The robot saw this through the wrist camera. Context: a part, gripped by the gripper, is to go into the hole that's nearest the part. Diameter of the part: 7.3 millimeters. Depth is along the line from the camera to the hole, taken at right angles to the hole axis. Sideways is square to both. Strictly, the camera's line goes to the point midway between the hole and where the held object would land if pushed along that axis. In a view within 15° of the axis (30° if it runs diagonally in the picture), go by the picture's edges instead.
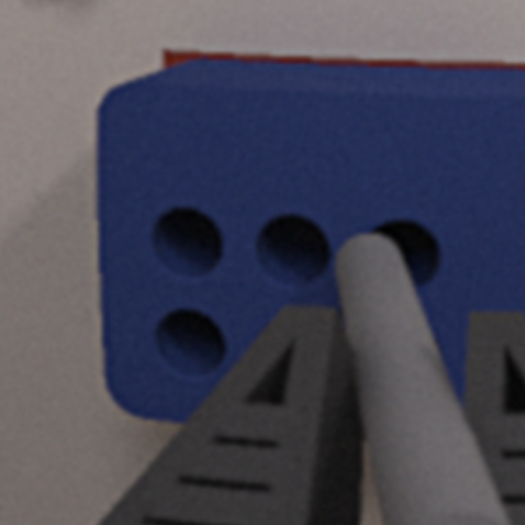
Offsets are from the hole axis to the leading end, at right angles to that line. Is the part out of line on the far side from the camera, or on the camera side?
On the far side from the camera, 1.6 mm.

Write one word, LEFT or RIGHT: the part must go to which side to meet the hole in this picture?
RIGHT

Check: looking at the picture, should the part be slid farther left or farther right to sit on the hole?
Farther right

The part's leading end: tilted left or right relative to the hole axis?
left

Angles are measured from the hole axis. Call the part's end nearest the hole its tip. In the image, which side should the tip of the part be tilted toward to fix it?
Right

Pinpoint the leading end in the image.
(369, 265)

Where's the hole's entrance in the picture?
(401, 256)

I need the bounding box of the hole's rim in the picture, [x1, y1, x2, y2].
[364, 220, 439, 292]

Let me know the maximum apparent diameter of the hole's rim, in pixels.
76

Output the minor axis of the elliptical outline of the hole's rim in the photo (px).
71

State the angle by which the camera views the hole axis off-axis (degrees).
15.9

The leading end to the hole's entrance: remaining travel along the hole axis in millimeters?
2.3 mm

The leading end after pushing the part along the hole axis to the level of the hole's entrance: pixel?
(371, 260)
